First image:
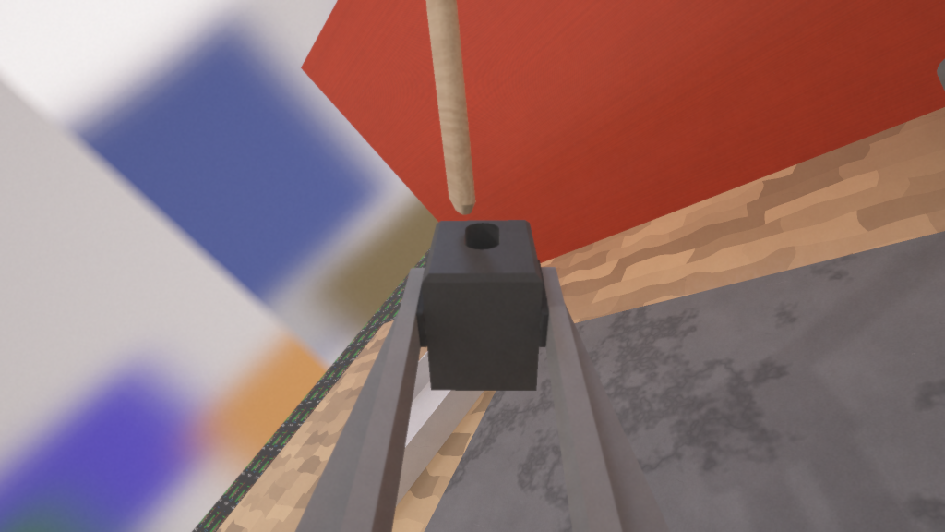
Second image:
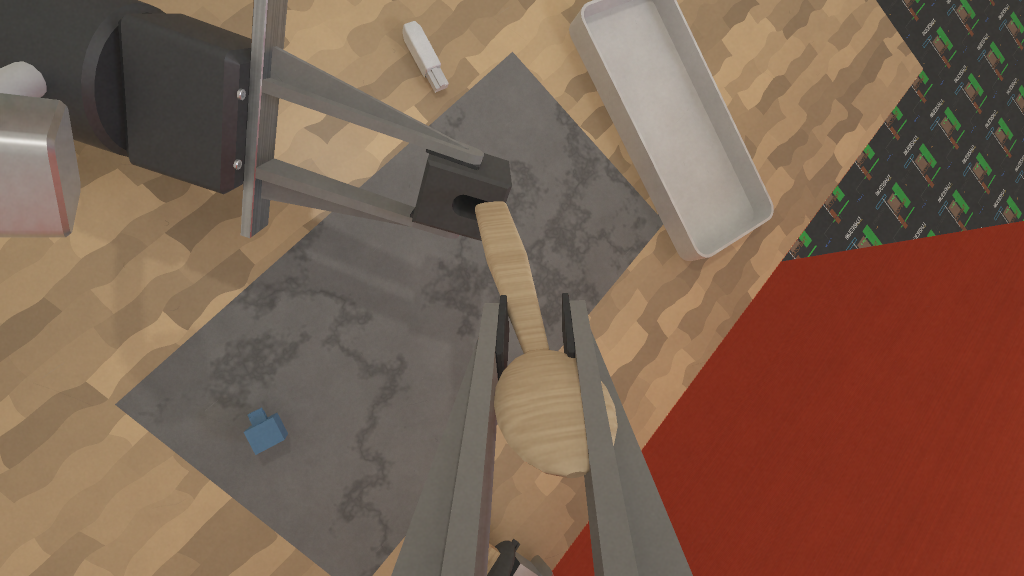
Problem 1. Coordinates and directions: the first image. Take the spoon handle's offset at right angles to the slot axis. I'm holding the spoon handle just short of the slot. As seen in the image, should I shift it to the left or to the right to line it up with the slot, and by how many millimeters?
To the right, 6.2 mm
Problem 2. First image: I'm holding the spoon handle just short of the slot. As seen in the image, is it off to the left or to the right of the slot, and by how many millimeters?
To the left, 6.2 mm
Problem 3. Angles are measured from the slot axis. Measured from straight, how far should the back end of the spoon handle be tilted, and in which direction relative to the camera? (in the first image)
4.7°, toward the camera
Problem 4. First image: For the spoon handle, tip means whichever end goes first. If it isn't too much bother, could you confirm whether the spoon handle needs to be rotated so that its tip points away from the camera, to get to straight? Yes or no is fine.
Yes
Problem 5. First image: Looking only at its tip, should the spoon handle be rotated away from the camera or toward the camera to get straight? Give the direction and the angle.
Away from the camera, 4.7°
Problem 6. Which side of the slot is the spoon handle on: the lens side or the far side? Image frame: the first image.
the far side
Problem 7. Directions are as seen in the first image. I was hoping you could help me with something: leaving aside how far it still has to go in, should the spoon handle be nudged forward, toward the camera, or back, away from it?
forward
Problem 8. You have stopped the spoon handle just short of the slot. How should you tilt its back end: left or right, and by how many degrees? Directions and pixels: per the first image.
Right, 4.1°
